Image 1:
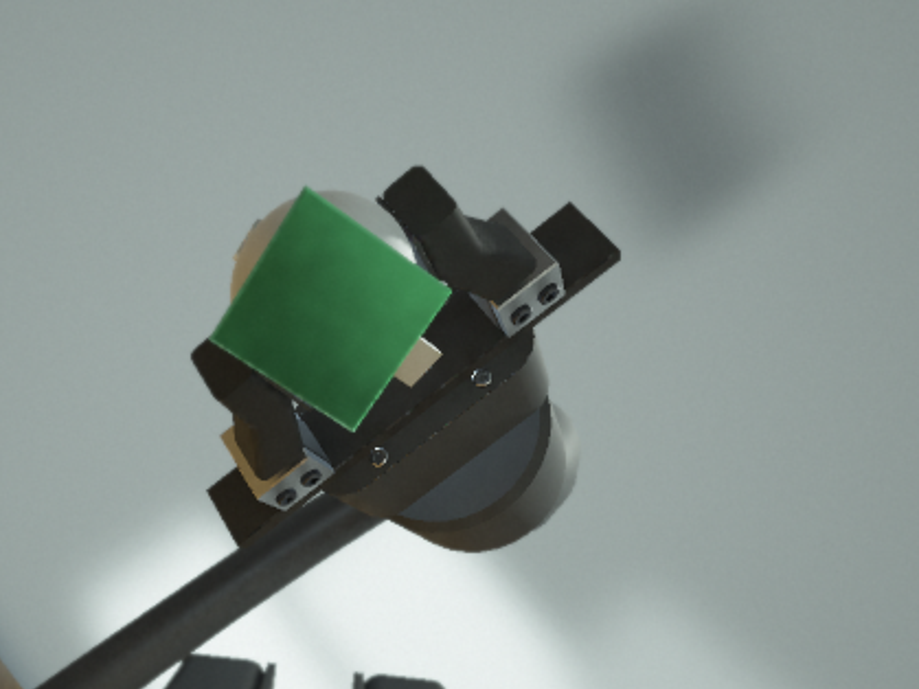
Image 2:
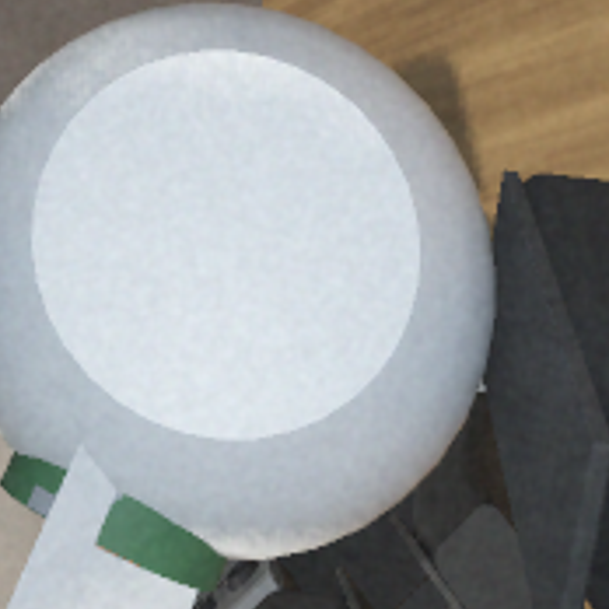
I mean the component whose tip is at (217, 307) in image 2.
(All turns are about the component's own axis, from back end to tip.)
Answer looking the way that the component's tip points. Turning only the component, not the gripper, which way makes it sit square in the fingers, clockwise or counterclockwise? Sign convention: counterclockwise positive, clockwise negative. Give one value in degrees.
17.3

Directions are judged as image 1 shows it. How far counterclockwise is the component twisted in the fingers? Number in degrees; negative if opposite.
17.3

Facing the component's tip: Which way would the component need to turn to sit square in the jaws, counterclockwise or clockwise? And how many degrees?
clockwise, 17.3 degrees

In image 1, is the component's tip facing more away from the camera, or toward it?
toward
